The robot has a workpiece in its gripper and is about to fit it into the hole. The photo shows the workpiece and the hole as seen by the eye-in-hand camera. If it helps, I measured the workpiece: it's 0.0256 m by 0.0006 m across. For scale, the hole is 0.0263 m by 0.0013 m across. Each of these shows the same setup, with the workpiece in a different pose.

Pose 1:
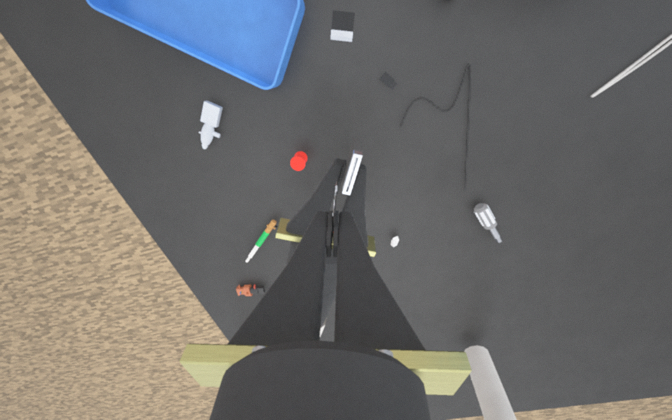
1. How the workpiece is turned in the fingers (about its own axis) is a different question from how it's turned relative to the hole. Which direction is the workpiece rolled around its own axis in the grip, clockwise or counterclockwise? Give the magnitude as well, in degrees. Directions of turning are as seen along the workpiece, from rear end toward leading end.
5.7° clockwise
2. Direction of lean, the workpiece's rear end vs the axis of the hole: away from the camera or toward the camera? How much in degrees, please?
2.7° toward
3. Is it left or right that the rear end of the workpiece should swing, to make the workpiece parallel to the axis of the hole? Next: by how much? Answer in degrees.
0.5° left
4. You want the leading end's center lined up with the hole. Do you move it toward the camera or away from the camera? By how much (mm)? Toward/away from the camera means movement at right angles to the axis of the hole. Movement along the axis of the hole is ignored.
2 mm toward

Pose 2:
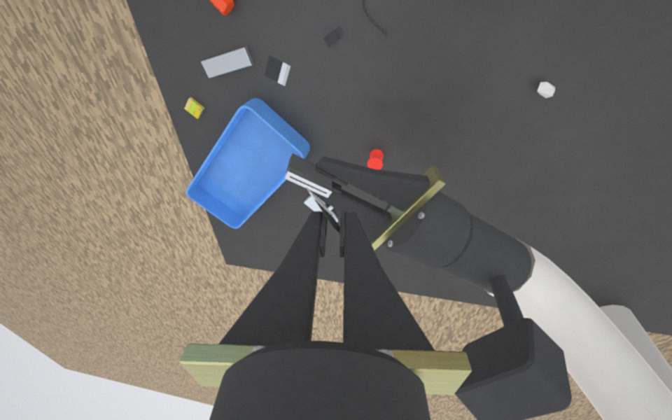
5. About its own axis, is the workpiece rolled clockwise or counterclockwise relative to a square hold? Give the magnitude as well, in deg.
23.3° counterclockwise
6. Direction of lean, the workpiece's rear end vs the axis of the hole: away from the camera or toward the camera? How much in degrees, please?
8.1° away
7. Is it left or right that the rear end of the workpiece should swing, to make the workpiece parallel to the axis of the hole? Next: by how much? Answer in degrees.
31.1° left
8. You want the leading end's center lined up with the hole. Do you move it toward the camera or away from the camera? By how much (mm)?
7 mm away

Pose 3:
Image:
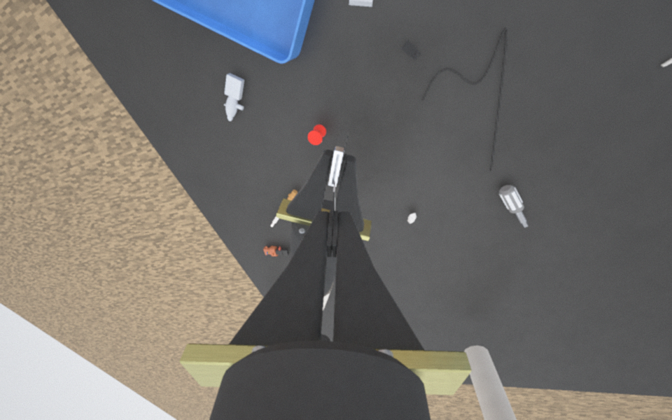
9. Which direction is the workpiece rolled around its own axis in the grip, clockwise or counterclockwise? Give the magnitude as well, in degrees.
0.0°
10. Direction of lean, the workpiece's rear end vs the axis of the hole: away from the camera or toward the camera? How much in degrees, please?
10.1° toward
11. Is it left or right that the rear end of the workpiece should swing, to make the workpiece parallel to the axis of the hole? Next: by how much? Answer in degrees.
6.5° left
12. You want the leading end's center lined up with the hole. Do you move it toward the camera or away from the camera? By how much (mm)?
5 mm away

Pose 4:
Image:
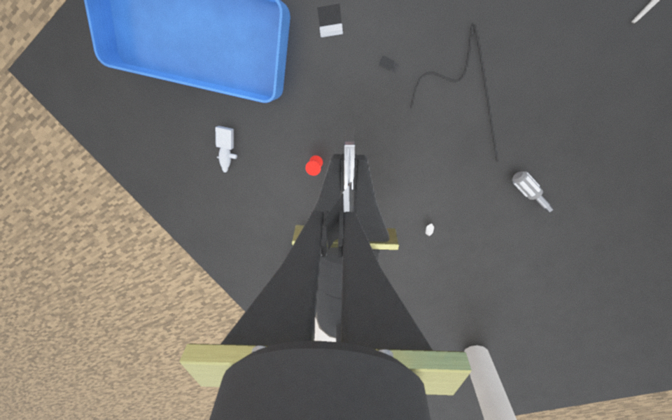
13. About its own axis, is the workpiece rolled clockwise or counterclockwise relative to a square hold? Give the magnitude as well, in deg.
2.0° counterclockwise
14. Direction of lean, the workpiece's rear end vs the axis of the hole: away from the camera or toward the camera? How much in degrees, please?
7.4° away
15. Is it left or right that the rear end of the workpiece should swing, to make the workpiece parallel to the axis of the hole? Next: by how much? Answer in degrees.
26.6° right
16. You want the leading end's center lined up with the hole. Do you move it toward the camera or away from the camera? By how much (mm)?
8 mm toward

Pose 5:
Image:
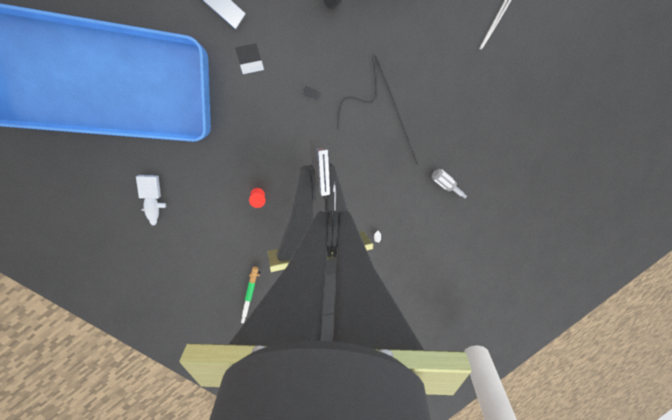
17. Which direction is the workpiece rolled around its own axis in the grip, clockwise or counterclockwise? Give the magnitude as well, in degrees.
0.0°
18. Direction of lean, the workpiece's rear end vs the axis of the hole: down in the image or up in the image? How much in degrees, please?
7.7° down
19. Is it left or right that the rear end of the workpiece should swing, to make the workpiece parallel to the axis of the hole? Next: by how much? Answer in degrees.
20.0° right
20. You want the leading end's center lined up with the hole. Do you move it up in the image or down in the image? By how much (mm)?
6 mm up
